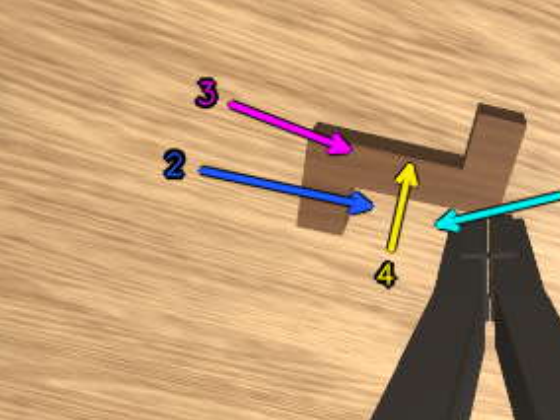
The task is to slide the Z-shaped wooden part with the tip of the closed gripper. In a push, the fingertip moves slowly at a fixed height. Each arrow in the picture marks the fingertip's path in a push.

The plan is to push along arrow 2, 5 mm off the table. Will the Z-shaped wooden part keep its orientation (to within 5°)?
No
